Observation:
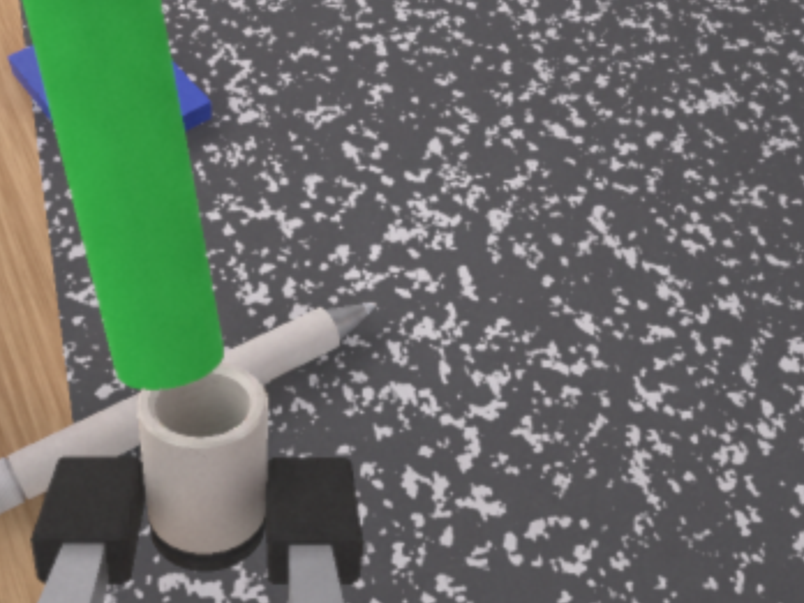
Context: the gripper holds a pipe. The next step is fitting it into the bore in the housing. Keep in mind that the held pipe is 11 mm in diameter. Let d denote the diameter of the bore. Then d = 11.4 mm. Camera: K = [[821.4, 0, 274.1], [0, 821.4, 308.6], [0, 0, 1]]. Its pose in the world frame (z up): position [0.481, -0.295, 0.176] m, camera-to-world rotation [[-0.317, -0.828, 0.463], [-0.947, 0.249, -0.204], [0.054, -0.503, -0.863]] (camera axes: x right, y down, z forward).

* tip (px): (170, 360)
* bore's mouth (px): (202, 398)
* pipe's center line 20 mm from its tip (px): (128, 167)
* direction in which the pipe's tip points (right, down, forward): [0.13, 0.89, 0.44]
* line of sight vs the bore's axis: 48 degrees
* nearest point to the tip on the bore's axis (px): (198, 308)
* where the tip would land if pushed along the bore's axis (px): (176, 453)
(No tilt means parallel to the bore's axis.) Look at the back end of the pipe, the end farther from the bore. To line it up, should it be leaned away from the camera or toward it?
Toward it
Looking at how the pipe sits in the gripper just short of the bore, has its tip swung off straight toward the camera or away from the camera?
Its tip has swung 10° toward the camera.
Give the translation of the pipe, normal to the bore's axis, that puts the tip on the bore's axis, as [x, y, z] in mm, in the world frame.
[7.0, -4.9, -3.6]
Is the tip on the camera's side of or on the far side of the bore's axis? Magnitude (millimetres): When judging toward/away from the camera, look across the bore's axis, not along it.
8.7 mm to the camera's side
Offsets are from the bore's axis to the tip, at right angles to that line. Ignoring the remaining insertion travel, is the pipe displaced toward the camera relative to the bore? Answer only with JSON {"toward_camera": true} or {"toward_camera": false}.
{"toward_camera": true}
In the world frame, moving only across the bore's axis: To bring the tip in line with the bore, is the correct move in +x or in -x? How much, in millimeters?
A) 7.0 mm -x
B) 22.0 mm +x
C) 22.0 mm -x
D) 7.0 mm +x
D
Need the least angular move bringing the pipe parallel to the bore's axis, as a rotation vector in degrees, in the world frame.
[4, -11, -3]
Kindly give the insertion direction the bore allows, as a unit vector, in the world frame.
[-0.40, 0.10, -0.91]
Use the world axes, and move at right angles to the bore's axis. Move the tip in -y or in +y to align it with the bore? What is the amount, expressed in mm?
4.9 mm -y
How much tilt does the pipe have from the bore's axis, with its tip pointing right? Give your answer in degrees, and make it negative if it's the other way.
7
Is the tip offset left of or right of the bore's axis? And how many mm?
3.3 mm left
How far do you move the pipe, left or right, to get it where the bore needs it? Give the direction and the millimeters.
3.3 mm right
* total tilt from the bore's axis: 12 degrees
